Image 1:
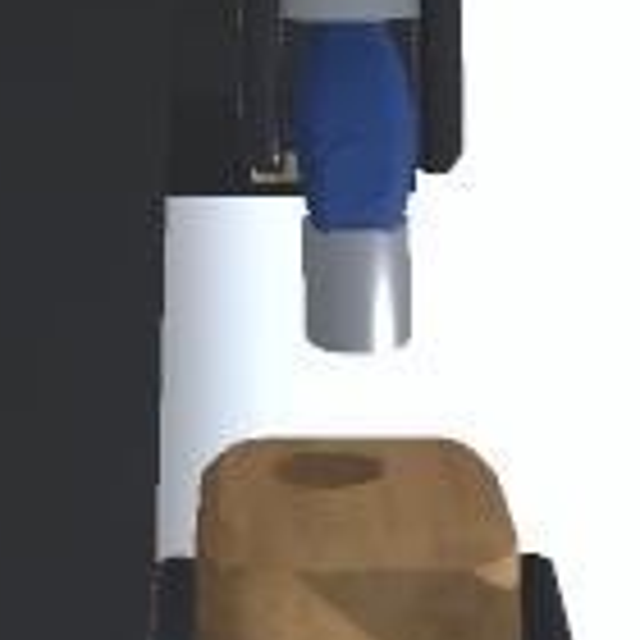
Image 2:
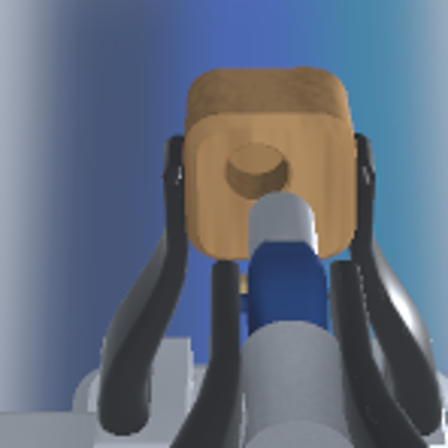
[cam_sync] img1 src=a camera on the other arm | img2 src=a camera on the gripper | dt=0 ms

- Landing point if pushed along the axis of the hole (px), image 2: (277, 173)
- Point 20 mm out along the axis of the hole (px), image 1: (320, 237)
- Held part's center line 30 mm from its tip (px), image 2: (292, 376)
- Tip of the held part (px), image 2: (280, 218)
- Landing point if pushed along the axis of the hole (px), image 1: (361, 464)
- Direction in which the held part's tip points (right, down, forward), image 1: [0.03, 1.00, 0.03]
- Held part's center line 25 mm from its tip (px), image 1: (351, 52)
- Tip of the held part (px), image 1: (358, 338)
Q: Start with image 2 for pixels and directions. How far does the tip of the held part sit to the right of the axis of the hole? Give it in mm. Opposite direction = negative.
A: 3
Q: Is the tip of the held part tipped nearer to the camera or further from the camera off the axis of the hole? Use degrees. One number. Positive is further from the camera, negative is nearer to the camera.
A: 0.0
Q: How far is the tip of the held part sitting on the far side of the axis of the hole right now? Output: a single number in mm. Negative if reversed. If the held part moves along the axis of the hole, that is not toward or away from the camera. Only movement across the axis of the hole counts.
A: 0
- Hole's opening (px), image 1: (325, 465)
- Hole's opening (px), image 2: (256, 174)
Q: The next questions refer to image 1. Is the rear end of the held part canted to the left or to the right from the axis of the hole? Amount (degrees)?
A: 0.0°
